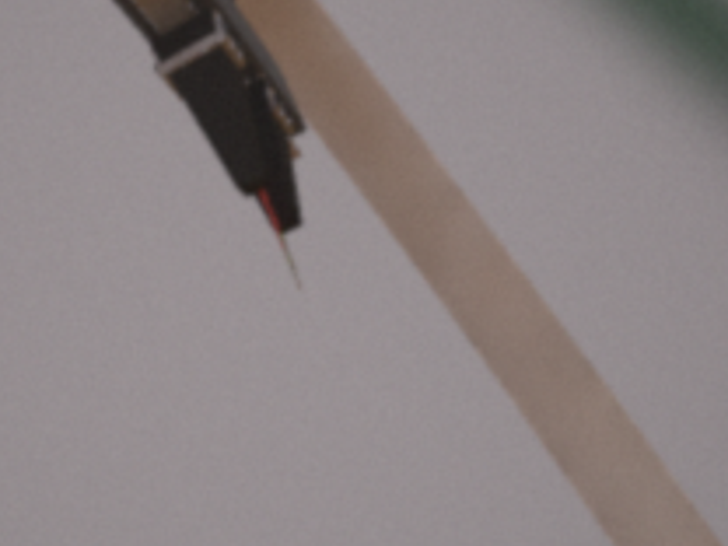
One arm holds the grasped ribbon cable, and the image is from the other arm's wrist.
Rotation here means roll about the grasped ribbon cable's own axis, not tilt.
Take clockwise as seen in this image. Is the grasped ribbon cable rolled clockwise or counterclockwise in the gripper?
clockwise
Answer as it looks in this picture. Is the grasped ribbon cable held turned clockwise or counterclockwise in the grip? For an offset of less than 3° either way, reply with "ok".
clockwise
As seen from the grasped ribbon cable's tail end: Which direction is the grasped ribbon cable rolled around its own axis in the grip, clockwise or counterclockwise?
counterclockwise
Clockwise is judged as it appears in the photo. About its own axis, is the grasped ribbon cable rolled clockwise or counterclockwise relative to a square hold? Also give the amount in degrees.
clockwise, 14.3°
